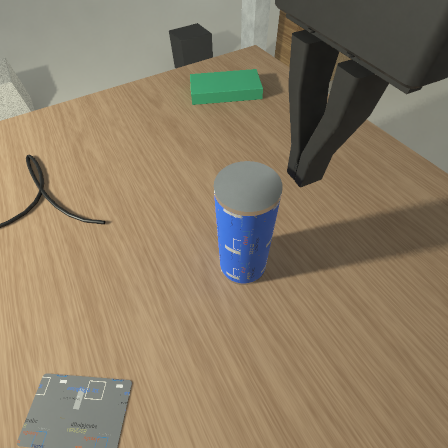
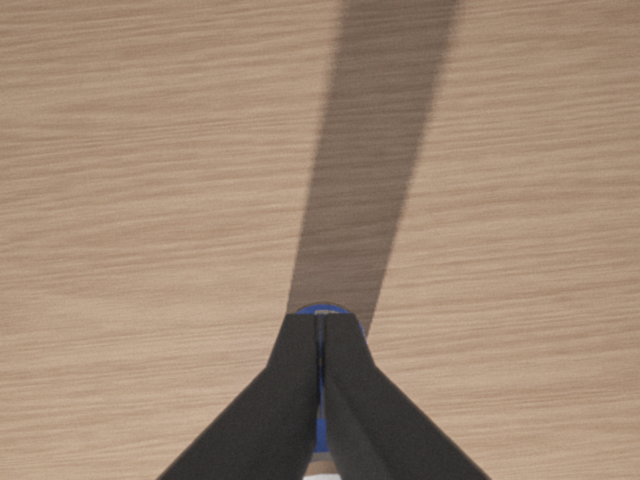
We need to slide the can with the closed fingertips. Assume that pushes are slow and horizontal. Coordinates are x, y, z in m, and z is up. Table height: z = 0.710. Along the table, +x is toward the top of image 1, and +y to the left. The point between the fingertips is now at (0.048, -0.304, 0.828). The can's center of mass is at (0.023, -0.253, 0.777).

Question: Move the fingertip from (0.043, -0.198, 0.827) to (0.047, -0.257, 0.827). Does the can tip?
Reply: Yes
